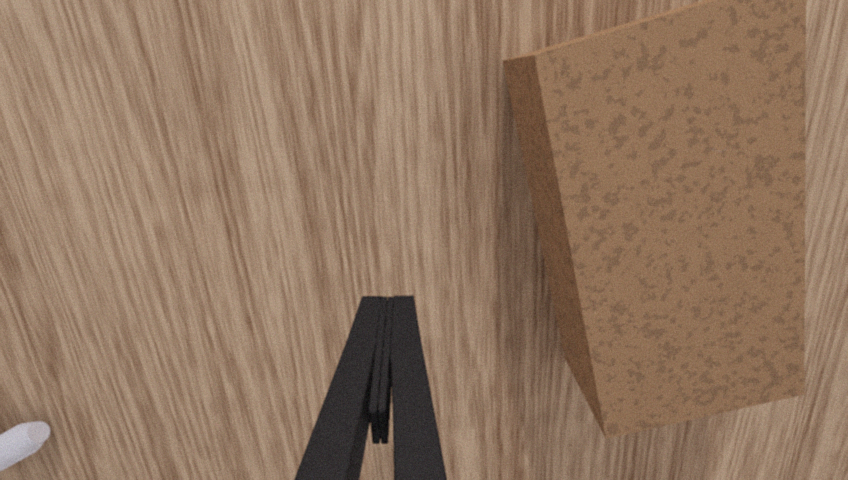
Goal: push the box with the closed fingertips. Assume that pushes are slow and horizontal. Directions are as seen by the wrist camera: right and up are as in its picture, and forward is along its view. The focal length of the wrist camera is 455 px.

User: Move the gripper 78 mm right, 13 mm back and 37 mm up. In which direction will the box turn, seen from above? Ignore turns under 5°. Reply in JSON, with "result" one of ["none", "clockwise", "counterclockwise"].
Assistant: {"result": "clockwise"}

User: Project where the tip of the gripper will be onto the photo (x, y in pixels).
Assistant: (684, 175)
